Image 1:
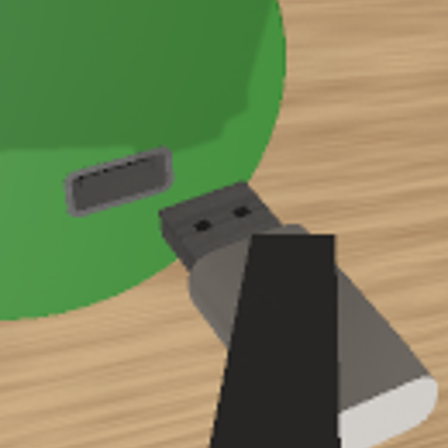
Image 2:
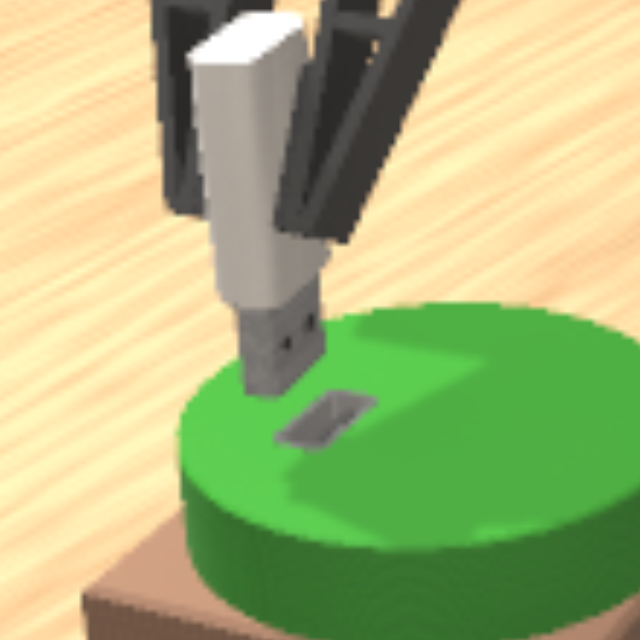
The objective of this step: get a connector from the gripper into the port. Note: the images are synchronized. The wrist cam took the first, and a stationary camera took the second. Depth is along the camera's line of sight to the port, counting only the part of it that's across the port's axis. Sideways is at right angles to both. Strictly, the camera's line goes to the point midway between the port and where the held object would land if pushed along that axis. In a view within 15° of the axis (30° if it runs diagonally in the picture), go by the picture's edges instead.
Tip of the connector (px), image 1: (202, 207)
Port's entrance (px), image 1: (120, 182)
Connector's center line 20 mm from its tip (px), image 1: (279, 302)
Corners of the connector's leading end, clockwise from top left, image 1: (157, 208), (244, 178), (245, 206), (161, 236)
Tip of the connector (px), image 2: (286, 374)
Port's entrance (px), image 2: (325, 419)
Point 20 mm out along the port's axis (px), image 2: (312, 265)
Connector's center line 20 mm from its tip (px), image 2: (268, 216)
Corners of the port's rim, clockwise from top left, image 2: (278, 439), (334, 392), (372, 400), (317, 447)
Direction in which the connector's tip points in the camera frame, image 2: [0.05, 0.89, 0.46]
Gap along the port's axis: 9 mm
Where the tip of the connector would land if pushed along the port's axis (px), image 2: (292, 446)
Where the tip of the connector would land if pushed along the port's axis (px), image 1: (171, 168)
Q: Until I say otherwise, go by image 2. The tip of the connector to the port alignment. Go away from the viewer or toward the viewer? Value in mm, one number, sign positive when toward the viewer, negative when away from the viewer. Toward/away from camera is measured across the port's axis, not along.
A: -6
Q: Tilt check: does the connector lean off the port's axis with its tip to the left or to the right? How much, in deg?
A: 1 degree right
